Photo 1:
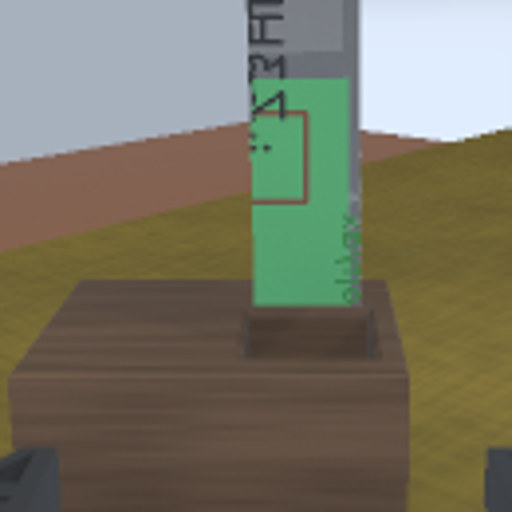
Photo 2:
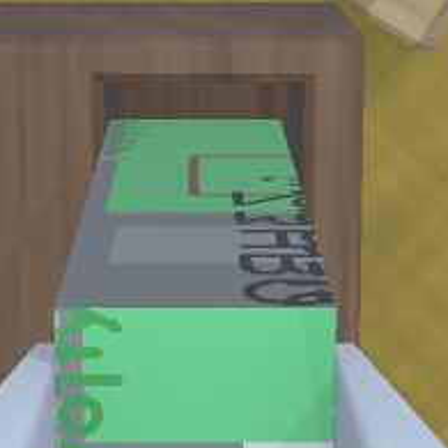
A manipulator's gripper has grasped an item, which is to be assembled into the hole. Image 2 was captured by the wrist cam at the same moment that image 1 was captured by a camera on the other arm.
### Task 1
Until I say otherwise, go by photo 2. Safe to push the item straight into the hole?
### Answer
Yes. It's lined up and straight, so guide it straight in.
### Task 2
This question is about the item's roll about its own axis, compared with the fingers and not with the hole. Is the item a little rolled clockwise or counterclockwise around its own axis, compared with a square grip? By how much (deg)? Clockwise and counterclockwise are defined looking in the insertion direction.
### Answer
0°
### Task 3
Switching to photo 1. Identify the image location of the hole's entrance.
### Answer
(308, 332)
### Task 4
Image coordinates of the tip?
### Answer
(307, 288)
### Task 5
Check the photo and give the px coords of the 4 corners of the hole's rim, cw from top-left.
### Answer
(249, 310), (367, 310), (375, 358), (241, 358)
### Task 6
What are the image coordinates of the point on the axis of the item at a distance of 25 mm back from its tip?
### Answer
(306, 188)
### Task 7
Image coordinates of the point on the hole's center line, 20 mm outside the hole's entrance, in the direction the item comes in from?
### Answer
(307, 254)
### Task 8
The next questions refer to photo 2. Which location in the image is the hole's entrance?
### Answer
(203, 183)
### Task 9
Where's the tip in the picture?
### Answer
(195, 201)
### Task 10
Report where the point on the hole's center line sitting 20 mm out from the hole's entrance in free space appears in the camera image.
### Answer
(203, 216)
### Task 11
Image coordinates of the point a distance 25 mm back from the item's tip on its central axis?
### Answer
(195, 249)
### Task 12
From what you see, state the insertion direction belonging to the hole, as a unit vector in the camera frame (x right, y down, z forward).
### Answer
[0.01, -0.14, 0.99]
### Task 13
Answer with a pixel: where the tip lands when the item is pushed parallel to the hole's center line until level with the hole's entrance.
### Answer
(195, 183)
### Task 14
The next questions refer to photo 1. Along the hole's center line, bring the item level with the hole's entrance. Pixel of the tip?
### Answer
(308, 331)
